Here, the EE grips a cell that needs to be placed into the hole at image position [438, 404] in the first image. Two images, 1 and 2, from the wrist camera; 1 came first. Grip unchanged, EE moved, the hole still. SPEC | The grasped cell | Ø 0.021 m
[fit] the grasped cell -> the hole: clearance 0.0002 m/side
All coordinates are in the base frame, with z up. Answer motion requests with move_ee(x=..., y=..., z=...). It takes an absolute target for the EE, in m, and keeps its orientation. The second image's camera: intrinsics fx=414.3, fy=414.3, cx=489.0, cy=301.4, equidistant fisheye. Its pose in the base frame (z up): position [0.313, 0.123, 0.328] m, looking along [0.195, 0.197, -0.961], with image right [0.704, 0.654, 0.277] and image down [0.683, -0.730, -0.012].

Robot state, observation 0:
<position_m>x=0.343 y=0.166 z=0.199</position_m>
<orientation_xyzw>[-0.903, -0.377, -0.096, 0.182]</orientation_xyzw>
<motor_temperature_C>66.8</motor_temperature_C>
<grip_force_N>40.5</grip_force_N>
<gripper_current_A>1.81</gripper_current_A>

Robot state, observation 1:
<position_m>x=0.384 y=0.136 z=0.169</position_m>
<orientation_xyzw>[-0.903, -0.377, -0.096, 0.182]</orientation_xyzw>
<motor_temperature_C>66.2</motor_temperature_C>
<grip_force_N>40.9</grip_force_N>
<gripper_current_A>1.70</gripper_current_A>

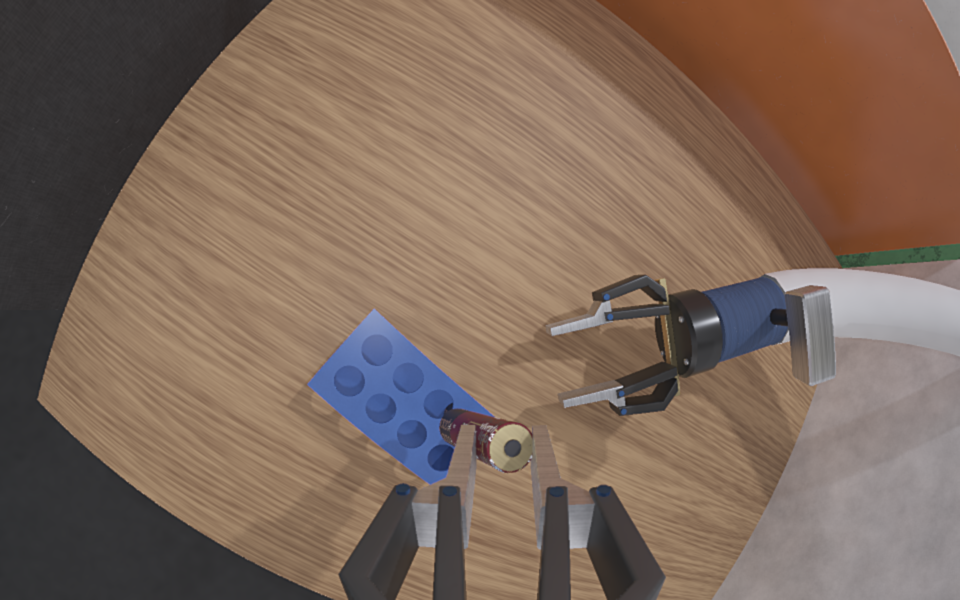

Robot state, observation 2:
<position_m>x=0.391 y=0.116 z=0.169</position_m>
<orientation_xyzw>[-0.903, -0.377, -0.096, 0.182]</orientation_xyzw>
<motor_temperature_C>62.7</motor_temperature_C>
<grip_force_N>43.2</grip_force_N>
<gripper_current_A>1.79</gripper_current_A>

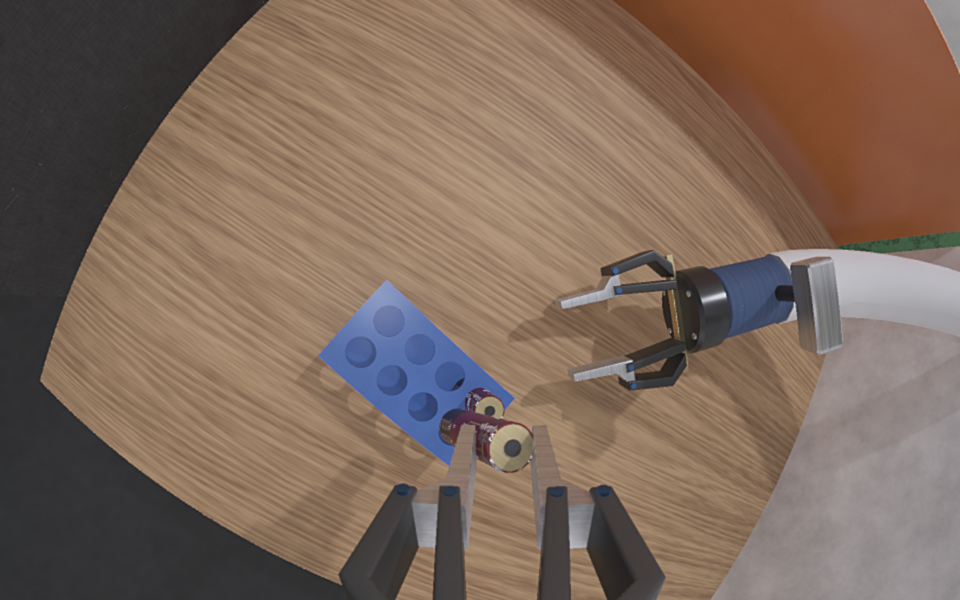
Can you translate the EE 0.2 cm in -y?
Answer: move_ee(x=0.391, y=0.114, z=0.169)

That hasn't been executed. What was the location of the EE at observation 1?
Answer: x=0.384 y=0.136 z=0.169
